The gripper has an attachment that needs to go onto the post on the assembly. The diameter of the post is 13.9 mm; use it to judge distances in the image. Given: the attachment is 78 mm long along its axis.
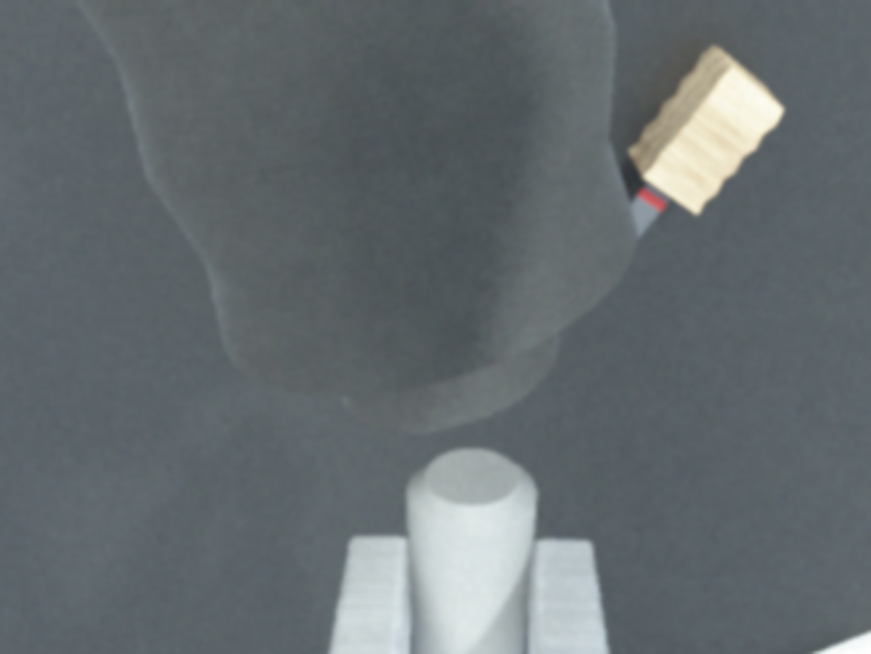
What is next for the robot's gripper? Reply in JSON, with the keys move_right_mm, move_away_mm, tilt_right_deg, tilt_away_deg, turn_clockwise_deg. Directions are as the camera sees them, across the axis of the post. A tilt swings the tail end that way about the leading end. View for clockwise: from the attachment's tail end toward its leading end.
{"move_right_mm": 2.4, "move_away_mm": 0.1, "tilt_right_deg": 14, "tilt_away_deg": 0, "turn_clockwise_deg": 0}

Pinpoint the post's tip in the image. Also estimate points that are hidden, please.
(471, 476)

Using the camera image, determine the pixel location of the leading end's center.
(449, 365)

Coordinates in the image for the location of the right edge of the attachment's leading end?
(559, 342)

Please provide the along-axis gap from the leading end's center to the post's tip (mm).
13 mm

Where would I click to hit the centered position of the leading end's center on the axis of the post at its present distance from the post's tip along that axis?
(474, 365)

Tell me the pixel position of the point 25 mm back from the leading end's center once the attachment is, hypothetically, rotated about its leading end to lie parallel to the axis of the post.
(448, 79)
